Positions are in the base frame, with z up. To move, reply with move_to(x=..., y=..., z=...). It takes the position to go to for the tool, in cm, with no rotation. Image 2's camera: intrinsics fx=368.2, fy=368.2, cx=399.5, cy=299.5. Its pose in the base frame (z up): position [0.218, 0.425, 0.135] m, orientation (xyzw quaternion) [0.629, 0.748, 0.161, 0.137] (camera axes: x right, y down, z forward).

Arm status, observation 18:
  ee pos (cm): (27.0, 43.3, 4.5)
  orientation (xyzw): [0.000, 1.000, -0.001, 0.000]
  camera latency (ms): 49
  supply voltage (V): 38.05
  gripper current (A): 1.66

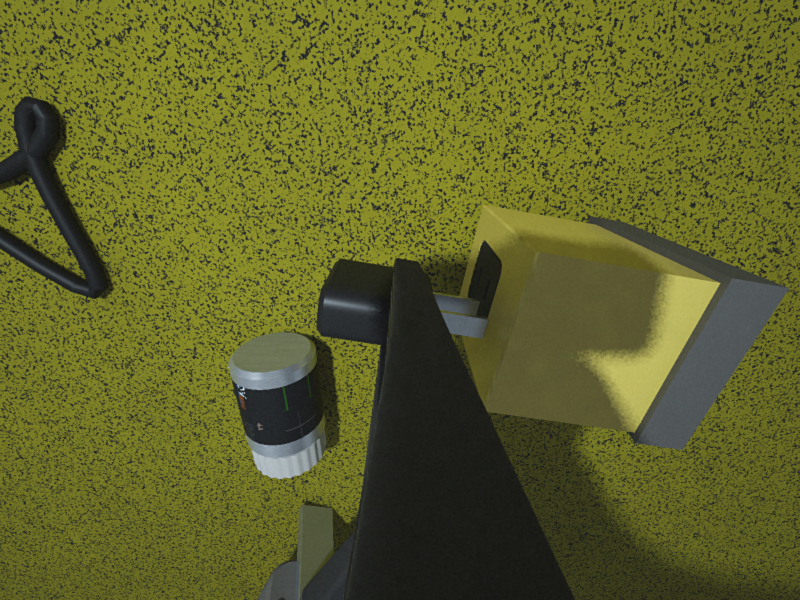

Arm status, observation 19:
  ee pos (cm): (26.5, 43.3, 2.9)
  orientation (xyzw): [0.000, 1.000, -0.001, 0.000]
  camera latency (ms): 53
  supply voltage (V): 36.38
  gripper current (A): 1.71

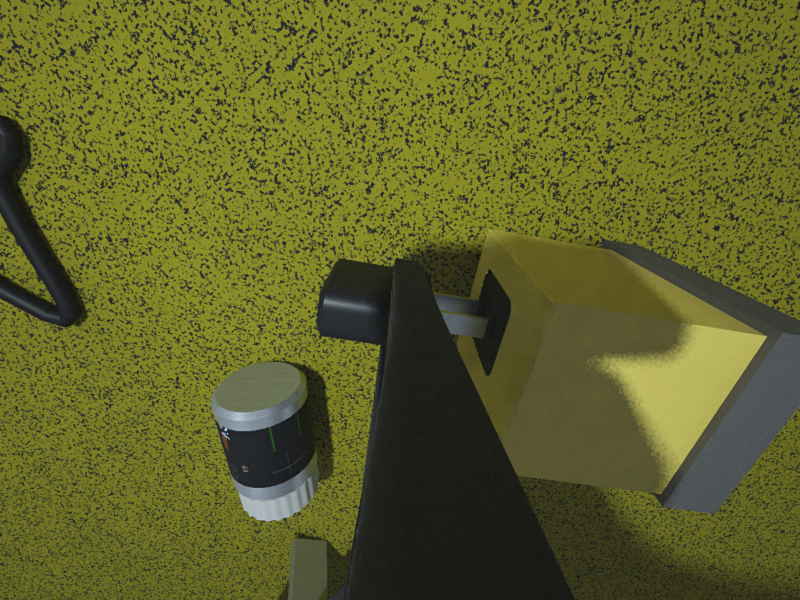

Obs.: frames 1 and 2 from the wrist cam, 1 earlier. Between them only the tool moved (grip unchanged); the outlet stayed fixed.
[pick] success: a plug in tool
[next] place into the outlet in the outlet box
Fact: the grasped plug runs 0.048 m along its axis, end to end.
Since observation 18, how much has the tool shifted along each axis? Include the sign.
(-0.5, 0.0, -1.6)

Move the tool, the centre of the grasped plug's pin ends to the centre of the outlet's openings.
move_to(x=26.5, y=43.5, z=2.9)
